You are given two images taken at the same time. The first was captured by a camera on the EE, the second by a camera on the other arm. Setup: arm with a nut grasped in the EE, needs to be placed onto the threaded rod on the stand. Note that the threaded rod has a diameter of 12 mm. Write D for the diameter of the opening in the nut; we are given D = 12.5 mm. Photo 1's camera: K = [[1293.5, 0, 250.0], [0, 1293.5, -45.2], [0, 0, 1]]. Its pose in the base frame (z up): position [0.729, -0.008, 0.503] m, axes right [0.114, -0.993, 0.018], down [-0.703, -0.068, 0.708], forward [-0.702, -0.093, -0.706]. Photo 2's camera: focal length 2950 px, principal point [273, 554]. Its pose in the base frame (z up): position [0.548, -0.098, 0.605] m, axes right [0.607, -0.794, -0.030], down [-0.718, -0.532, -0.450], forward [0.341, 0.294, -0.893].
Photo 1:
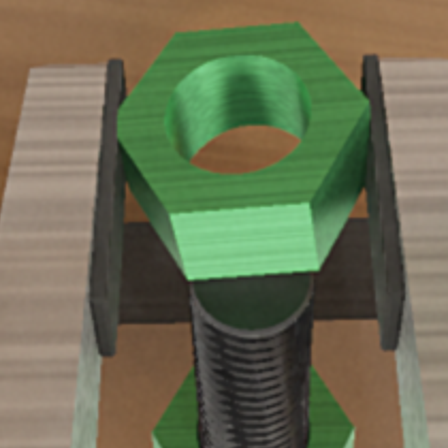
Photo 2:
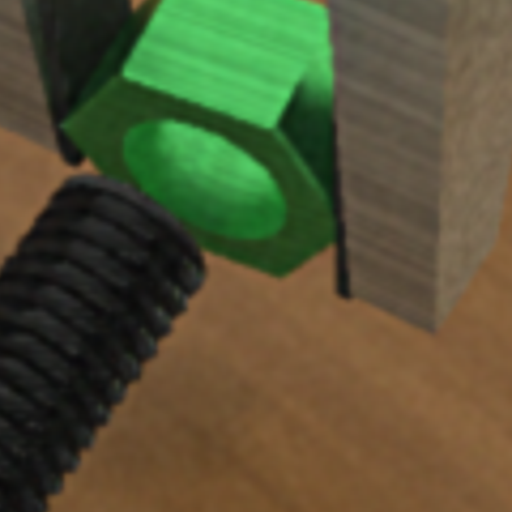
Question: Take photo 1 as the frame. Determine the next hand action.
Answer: Swing the nut's back end 6° to the right, pivoting on its leading end. Move the nut 0.0047 m toward the viewer. Then slide it straight on.
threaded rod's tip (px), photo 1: [251, 276]
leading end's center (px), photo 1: [251, 181]
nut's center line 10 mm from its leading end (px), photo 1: [238, 113]
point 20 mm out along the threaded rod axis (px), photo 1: [249, 145]
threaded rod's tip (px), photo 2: [135, 230]
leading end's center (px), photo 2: [204, 181]
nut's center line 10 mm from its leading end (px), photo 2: [264, 71]
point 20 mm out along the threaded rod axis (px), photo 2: [286, 17]
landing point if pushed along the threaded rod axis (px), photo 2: [142, 269]
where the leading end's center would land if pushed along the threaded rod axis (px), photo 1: [251, 232]
